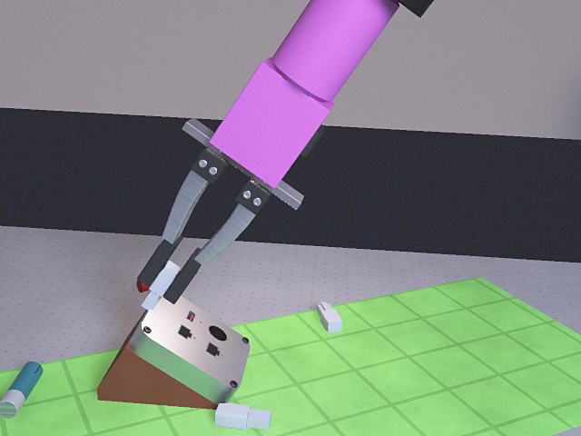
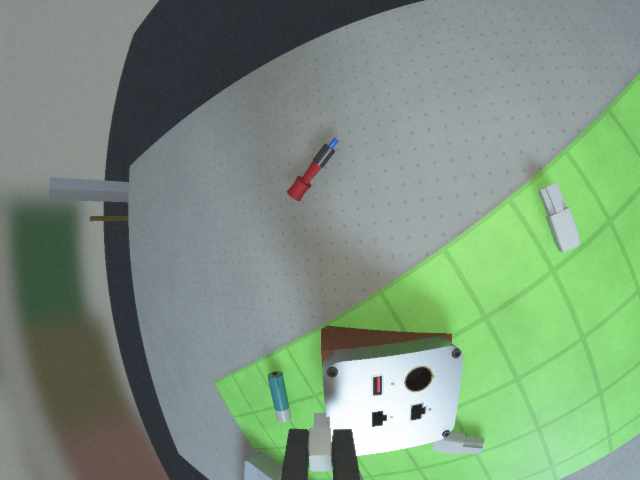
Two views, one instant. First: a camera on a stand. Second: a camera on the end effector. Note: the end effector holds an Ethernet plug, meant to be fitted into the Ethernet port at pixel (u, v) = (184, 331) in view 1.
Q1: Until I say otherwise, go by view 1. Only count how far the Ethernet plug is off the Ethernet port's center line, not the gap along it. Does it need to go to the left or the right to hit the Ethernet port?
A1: right
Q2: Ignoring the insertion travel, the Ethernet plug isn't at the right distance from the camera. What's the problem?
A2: It's too far from the camera.
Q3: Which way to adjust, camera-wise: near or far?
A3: Near.
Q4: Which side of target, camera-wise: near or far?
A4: Far.
